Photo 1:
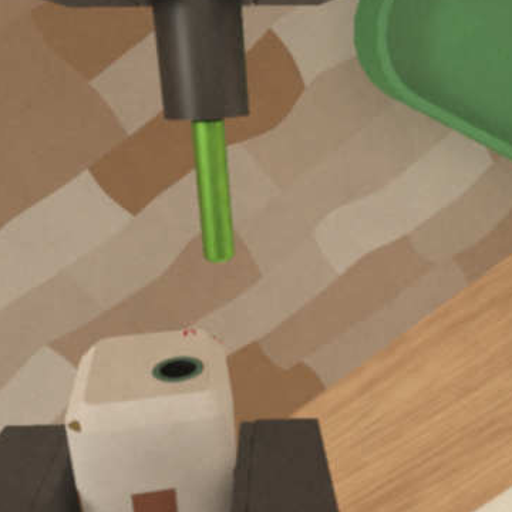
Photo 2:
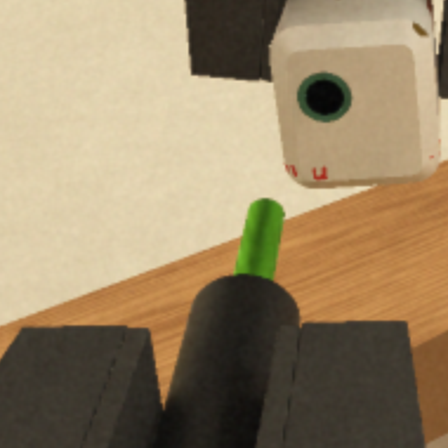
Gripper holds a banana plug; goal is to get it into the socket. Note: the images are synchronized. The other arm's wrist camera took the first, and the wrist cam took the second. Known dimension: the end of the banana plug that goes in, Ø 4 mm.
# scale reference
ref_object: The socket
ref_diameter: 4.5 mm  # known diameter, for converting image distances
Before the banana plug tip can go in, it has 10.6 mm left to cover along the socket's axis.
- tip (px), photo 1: x=219, y=259
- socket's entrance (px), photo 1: x=178, y=369
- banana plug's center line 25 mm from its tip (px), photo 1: x=201, y=55
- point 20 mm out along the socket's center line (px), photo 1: x=161, y=209
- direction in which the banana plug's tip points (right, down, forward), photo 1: [0.04, 0.95, 0.29]
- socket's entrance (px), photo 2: x=324, y=97
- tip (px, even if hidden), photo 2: x=266, y=210
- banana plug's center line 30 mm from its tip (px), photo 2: x=227, y=409
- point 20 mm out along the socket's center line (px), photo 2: x=307, y=181
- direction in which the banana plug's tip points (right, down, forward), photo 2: [-0.05, -0.48, 0.88]
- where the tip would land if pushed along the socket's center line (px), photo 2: x=278, y=165
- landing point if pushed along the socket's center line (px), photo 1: x=225, y=333
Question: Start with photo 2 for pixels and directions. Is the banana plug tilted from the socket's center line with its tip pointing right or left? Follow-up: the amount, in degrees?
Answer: left, 2°
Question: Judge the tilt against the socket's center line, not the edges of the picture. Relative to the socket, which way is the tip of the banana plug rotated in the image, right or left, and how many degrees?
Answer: Left, 2 degrees
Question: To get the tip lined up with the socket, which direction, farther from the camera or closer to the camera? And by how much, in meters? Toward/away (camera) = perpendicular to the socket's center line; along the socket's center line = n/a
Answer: closer, 0.0098 m
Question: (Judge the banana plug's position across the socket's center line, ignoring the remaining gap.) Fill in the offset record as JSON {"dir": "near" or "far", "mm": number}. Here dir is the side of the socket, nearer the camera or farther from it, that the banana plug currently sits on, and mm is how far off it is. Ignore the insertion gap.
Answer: {"dir": "far", "mm": 9.8}
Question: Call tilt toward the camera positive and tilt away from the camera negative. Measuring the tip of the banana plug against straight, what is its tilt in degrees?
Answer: +3°
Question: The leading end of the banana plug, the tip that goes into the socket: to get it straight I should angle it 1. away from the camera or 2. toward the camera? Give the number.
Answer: 1
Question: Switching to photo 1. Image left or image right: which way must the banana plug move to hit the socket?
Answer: Image left
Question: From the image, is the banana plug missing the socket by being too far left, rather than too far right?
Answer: No
